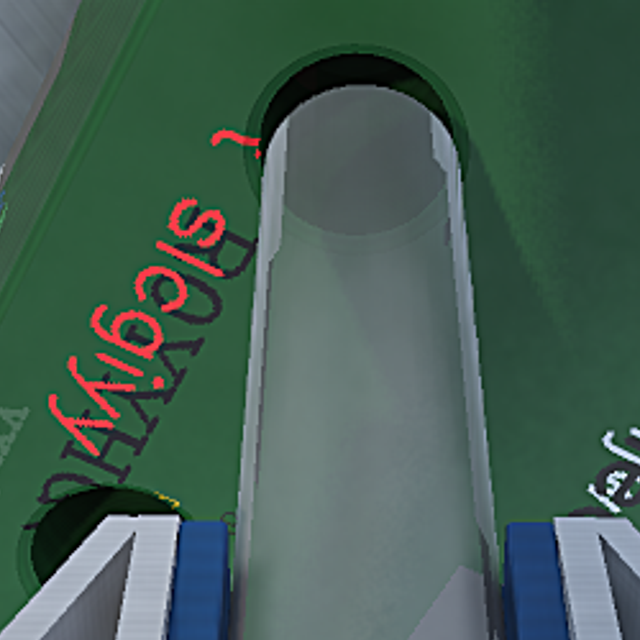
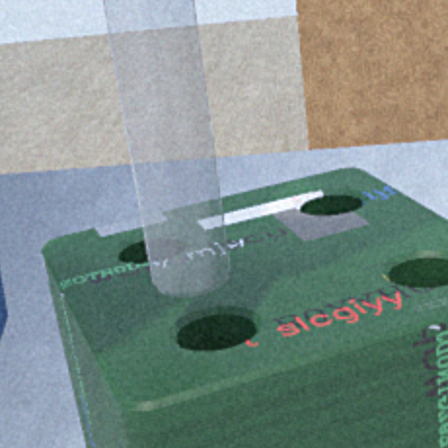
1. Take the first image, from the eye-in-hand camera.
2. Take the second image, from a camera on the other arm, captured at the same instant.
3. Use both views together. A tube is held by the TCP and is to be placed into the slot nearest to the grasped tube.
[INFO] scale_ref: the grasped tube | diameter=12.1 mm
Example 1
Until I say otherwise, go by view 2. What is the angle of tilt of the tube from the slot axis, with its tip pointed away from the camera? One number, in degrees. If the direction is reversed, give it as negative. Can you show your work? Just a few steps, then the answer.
If it were straight, the tube would be seen about 65° from end-on
It's seen about 65° from end-on
Its back end leans 65 - 65 = 0°
Answer: 0
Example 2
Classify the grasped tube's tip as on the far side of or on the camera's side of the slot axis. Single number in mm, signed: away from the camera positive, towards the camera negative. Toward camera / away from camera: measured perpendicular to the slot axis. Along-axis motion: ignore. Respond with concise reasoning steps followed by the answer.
View 2: tip at (192, 280), slot at (215, 327)
View 1: tip at (361, 171), slot at (356, 153)
Let g be the gap along the axis, d the offset away from view 2's camera, and s the offset to the right in view 2
s ≈ -2.4 mm
In view 2 it looks 7.6 mm out along the axis: 0.89 g + 0.46 d = 7.6
In view 1 it looks 0.3 mm across the axis (right is positive): 0.72 d - 0.69 s = 0.3
Solving: g = 9.5 mm, d = -1.9 mm
Answer: -1.9
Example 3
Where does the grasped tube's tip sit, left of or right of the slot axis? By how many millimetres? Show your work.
Tip at (192, 280), slot at (215, 327)
Gap along the axis ≈ 9.5 mm
Pushed straight in, it lands at (201, 335)
Its miss has a component of 15.4 px left
Scale that way ≈ 6.32 px/mm
Offset = 15.4 / 6.32 = 2.4 mm
Answer: 2.4 mm left
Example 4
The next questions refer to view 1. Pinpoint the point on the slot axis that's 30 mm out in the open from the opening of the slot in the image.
(358, 384)
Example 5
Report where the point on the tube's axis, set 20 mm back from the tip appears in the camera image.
(363, 330)
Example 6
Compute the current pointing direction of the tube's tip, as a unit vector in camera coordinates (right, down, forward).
[-0.01, -0.60, 0.80]
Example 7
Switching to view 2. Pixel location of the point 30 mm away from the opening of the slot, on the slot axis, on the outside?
(188, 146)
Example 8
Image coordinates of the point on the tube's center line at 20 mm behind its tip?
(173, 155)
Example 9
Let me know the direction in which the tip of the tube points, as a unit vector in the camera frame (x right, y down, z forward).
[0.11, 0.89, 0.45]
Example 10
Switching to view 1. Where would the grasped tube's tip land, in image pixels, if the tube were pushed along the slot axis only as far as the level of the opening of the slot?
(361, 109)
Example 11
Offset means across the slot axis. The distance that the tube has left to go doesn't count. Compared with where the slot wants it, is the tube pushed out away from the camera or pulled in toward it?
Pulled in
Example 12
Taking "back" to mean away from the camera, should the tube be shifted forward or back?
back
